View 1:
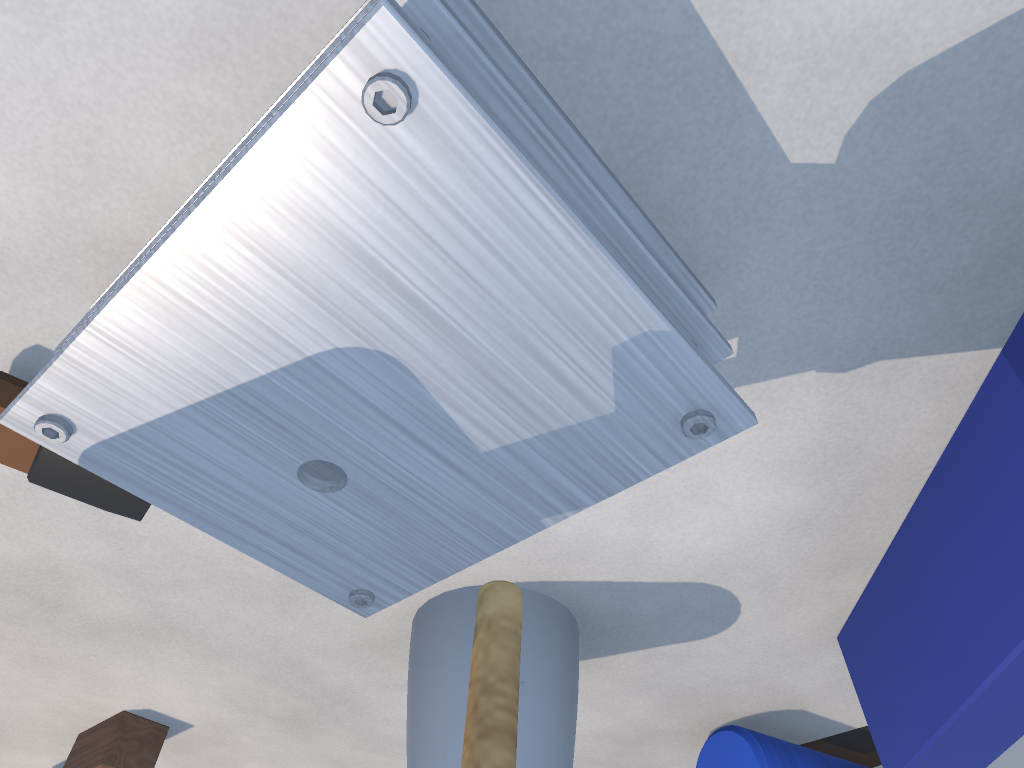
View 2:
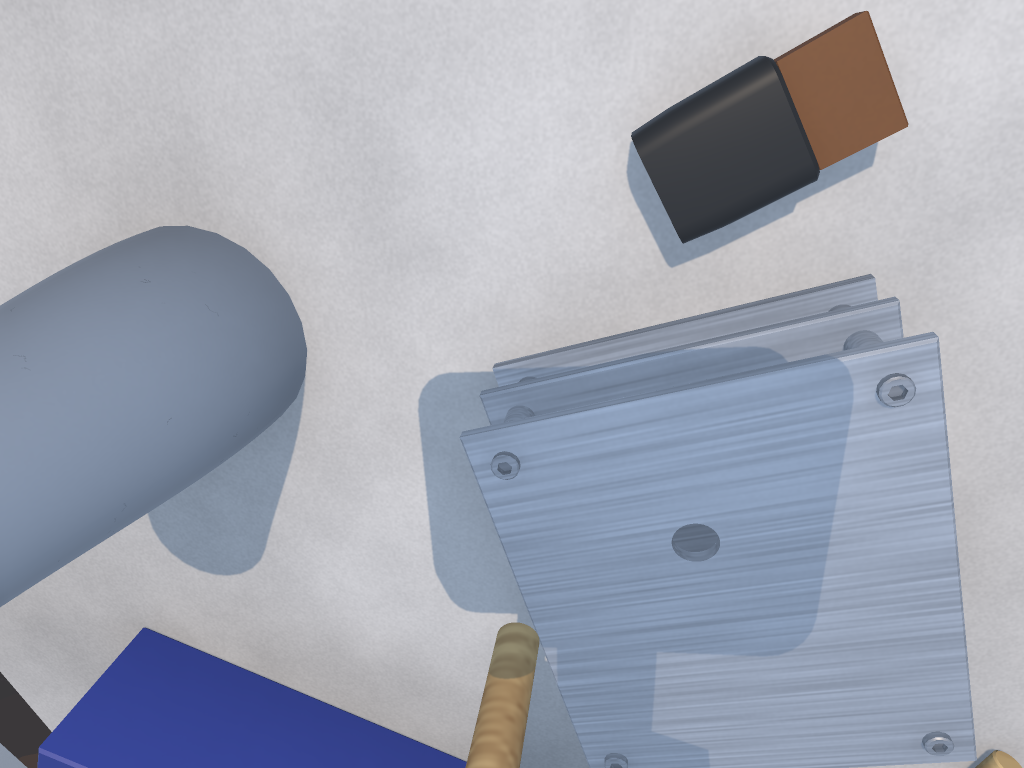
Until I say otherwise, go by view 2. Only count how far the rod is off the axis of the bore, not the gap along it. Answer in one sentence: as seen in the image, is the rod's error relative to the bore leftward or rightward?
Its error is leftward.
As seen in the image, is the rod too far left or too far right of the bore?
Too far left
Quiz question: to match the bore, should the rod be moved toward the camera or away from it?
Toward it
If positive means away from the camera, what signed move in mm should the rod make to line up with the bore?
-15.7 mm
